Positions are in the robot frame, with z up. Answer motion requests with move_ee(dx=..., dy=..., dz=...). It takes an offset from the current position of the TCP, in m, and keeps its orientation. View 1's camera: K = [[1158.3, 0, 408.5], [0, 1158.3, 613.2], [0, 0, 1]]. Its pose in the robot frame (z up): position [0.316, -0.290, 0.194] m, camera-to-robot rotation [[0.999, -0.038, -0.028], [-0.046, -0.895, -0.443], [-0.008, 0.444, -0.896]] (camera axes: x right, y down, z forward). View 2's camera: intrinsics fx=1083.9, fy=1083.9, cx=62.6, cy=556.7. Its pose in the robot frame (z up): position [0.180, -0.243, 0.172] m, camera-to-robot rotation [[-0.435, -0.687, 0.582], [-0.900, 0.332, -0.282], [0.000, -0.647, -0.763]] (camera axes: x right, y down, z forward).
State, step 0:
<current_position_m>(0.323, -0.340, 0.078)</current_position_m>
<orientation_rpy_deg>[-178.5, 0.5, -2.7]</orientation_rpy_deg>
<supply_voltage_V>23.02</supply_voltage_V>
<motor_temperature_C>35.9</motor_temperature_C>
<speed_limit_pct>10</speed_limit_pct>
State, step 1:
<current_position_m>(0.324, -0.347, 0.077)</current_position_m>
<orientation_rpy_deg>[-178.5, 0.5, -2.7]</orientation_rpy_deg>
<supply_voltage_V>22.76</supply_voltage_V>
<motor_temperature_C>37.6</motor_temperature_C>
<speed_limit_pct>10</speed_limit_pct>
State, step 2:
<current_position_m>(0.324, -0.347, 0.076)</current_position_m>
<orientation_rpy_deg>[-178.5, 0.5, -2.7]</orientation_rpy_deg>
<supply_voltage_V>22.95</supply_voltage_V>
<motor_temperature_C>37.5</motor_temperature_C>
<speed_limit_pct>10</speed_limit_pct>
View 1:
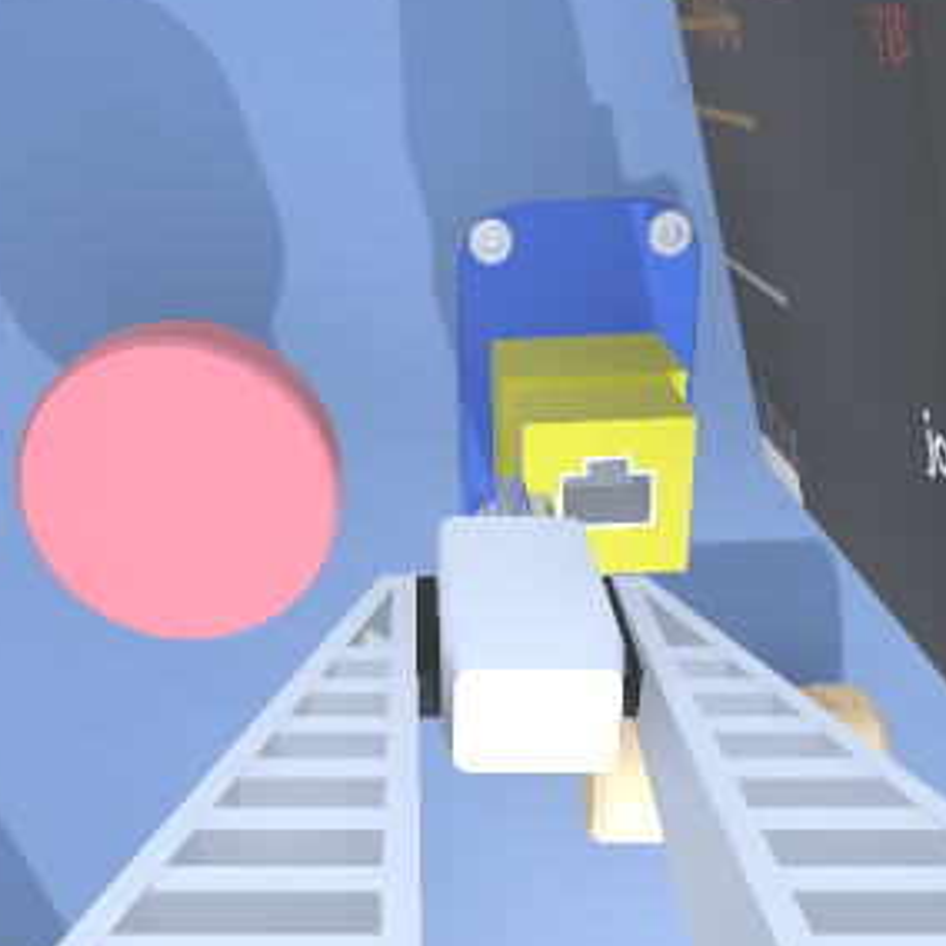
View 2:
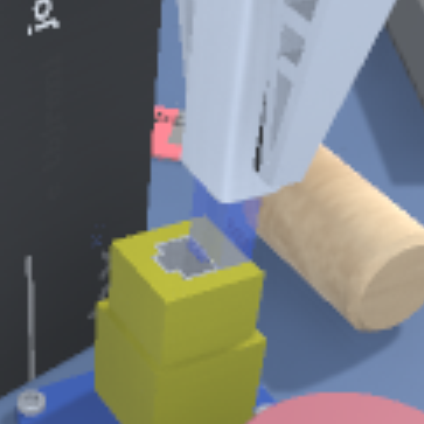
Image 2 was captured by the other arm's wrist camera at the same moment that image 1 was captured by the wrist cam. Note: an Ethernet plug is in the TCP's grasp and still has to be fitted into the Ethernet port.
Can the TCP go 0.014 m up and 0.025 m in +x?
move_ee(dx=0.025, dy=0.000, dz=0.014)
